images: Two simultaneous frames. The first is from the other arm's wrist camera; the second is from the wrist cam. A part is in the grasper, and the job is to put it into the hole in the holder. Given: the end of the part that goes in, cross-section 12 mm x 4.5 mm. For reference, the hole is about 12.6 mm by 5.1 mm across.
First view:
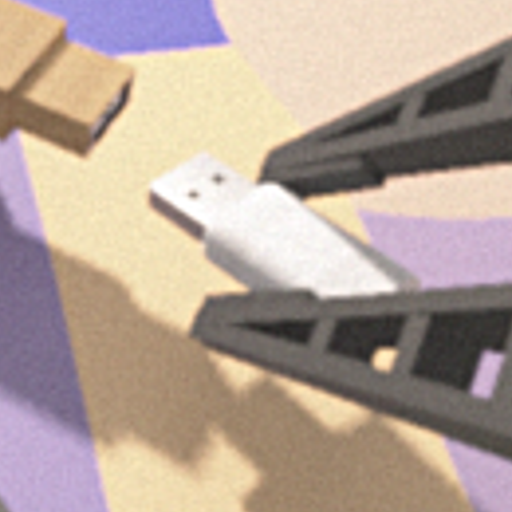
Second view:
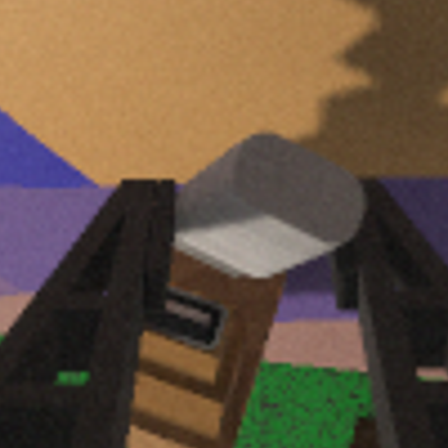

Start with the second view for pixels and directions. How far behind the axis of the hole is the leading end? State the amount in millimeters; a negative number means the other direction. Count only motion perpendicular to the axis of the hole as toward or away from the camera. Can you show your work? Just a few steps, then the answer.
The second view: leading end at (202, 243), hole at (175, 312)
The first view: leading end at (175, 178), hole at (111, 113)
Let g be the gap along the axis, d the offset away from the second view's camera, and s the offset to the right in the second view
s ≈ 3.3 mm
In the second view it looks 8.8 mm out along the axis: 0.32 g + 0.95 d - 0.03 s = 8.8
In the first view it looks 12.5 mm out along the axis: 0.97 g + 0.23 d - 0.11 s = 12.5
Solving: g = 12.0 mm, d = 5.3 mm
Final answer: 5.3
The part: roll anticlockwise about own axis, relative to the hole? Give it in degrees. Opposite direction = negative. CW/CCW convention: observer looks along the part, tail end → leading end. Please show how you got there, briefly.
Across its leading end, its midline runs from (163, 223) to (241, 263)
Matched to the hole, that would run from (162, 224) to (242, 262)
So it's rolled about 2° clockwise
Final answer: -2
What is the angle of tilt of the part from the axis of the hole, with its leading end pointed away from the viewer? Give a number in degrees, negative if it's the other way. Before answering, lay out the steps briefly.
Leading end at (202, 243)
30 mm back along its center line: (280, 198)
If it were straight, that would be at (209, 140)
The difference has a component of 48.3 px toward the viewer
At about 8.28 px/mm, that's 48.3 / 8.28 = 5.8 mm
Its tail end leans asin(5.8 / 30) = 11° that way, so its leading end points away from the viewer
Final answer: 11
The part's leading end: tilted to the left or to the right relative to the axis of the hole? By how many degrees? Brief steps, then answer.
Leading end at (202, 243)
30 mm back along its center line: (280, 198)
If it were straight, that would be at (209, 140)
The difference has a component of 72.2 px to the right
At about 8.92 px/mm, that's 72.2 / 8.92 = 8.1 mm
Its tail end leans asin(8.1 / 30) = 16° that way, so its leading end points to the left
Final answer: 16° left
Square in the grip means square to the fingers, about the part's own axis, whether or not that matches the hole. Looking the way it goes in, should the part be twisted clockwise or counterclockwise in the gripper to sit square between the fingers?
It should be twisted counterclockwise in the gripper.
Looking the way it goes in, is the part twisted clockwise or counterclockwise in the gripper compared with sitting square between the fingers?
It's twisted clockwise in the gripper.
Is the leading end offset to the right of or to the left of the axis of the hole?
right
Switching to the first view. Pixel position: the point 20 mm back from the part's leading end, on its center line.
(283, 251)
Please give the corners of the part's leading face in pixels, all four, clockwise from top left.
(147, 185), (203, 150), (201, 171), (146, 207)
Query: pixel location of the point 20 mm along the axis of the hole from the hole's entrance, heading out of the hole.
(236, 166)
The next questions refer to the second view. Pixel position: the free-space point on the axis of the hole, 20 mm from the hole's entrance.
(176, 258)
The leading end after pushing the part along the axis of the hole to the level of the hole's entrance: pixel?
(200, 275)
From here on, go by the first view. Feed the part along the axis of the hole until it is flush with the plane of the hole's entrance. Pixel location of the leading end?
(102, 146)
